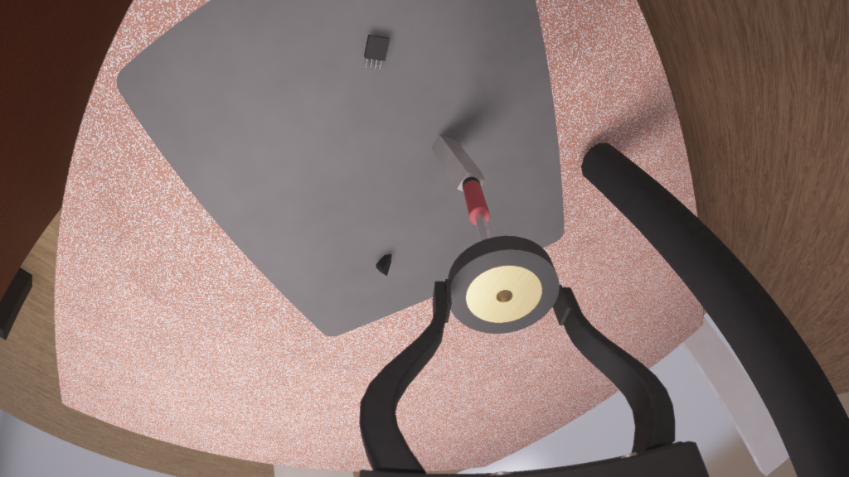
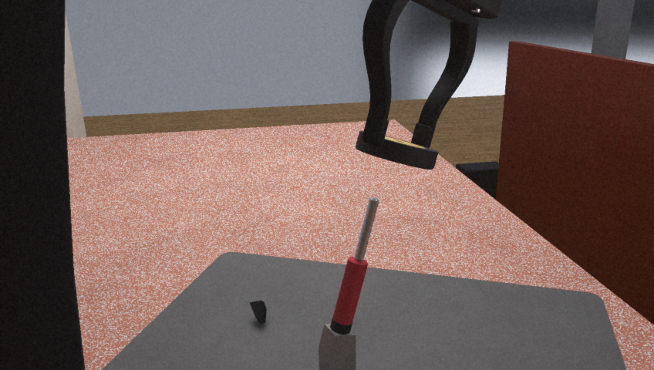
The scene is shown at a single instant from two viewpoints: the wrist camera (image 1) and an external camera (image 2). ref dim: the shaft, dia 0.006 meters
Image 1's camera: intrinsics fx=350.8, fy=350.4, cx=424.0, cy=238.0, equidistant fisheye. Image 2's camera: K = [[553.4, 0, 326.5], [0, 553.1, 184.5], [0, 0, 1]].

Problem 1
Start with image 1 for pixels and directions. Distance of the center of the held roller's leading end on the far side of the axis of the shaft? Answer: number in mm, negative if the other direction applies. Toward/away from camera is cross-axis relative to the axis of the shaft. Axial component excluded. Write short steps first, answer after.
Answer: Image 1: leading end at [501, 280], shaft at [489, 256]
Image 2: leading end at [393, 158], shaft at [374, 197]
Let g be the gap along the axis, d the offset away from image 1's camera, and s the offset to the right in image 1
s ≈ 2.3 mm
In image 1 it looks 11.2 mm out along the axis: 0.6 g + 0.8 d - 0.01 s = 11.2
In image 2 it looks 24.4 mm out along the axis: 0.98 g + 0.03 d - 0.19 s = 24.4
Solving: g = 25.5 mm, d = -5.1 mm
Answer: -5.1
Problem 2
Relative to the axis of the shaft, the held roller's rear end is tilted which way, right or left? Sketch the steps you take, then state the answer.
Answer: Leading end at [501, 280]
10 mm back along its center line: [504, 295]
If it were straight, that would be at [505, 295]
The difference has a component of 1.0 px left
At about 2.46 px/mm, that's 1.0 / 2.46 = 0.4 mm
Its rear end leans asin(0.4 / 10) = 2° that way, so its leading end points right
Answer: left
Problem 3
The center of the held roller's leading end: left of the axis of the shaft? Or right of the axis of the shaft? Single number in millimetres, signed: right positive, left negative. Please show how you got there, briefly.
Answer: Leading end at [501, 280], shaft at [489, 256]
Gap along the axis ≈ 25.5 mm
Pushed straight on, it lands at [492, 246]
Its miss has a component of 4.7 px right
Scale that way ≈ 2.03 px/mm
Offset = 4.7 / 2.03 = 2.3 mm
Answer: 2.3
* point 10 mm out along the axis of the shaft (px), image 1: [493, 268]
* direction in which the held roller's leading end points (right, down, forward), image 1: [0.04, -0.55, 0.84]
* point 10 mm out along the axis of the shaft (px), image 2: [379, 181]
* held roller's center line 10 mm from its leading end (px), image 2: [398, 141]
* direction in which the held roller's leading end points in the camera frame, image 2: [-0.25, 0.95, 0.16]
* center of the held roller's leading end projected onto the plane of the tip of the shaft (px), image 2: [382, 200]
